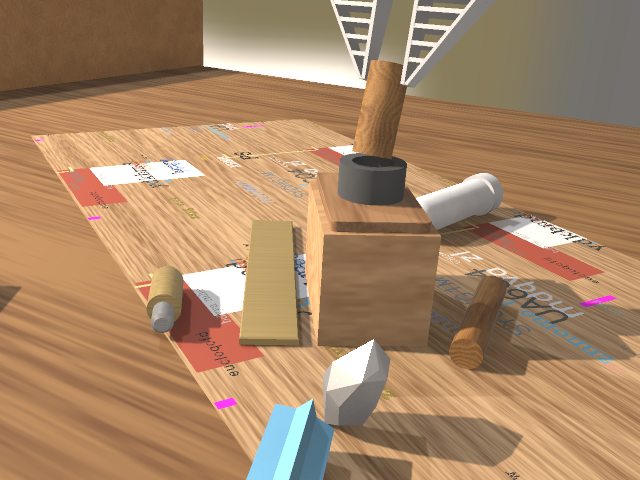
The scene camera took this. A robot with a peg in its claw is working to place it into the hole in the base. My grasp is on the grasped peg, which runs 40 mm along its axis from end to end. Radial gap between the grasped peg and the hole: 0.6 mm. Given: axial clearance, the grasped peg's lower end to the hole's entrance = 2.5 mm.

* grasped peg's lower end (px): (371, 155)
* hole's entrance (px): (373, 161)
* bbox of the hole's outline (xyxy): [352, 155, 394, 167]
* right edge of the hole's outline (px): (394, 163)
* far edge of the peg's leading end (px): (371, 154)
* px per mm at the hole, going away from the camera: 0.6
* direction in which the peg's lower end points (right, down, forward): [-0.20, 0.97, 0.15]
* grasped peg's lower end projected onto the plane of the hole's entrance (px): (371, 160)
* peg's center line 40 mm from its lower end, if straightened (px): (379, 64)
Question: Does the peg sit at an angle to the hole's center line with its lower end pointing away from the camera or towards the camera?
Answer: towards
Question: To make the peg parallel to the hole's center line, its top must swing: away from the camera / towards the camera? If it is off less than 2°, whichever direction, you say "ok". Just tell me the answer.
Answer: towards
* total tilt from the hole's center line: 15°
